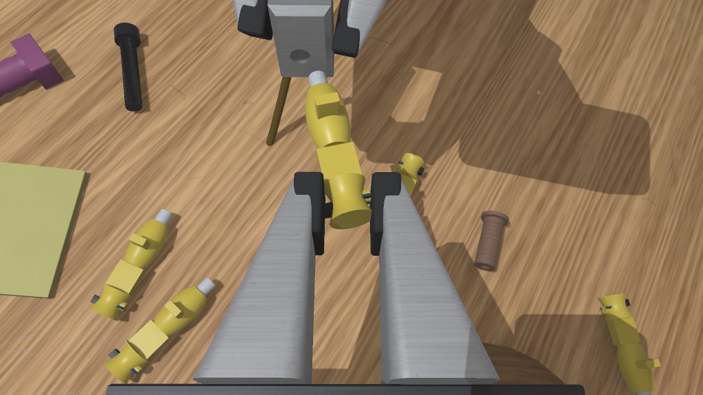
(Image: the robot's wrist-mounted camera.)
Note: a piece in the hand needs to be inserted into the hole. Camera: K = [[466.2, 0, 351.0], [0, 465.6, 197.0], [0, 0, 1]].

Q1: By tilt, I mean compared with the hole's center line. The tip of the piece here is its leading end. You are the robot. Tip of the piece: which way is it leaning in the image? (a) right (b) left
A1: b
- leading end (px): (316, 76)
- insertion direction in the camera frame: [0.00, -0.90, 0.43]
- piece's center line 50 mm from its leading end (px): (351, 218)
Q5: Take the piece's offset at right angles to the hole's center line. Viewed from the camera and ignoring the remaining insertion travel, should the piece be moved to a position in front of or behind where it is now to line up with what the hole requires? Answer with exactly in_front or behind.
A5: in_front
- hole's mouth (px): (300, 56)
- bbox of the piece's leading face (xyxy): [308, 70, 325, 82]
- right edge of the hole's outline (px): (310, 57)
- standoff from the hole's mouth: 0.7 mm
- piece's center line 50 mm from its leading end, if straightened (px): (311, 221)
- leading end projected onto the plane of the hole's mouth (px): (317, 74)
